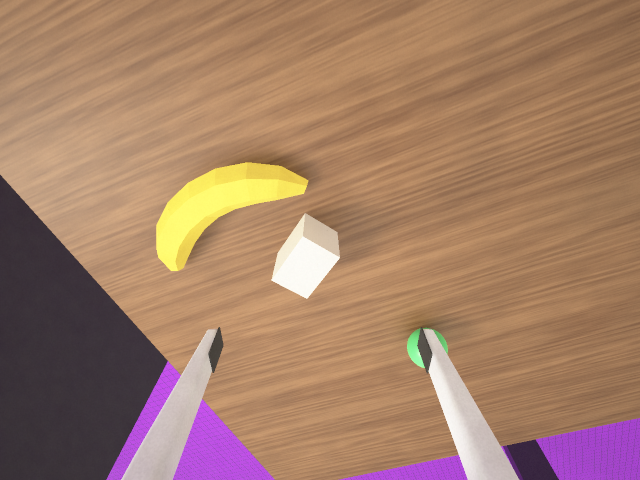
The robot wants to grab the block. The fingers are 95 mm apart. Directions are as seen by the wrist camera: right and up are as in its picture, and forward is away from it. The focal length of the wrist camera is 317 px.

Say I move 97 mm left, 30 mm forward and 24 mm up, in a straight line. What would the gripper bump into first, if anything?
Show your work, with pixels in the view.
Path of the gripper's tip: (320, 336) to (151, 279)
Height above the table: 89 mm to 52 mm
Nothing is in the way.
Answer: Nothing

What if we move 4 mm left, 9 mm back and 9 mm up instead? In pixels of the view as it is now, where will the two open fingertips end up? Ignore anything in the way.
(206, 323) and (415, 323)

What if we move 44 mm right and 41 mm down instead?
(314, 421) and (511, 422)

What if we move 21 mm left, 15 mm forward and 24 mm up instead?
(190, 281) and (370, 282)

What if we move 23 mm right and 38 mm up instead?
(270, 257) and (467, 257)
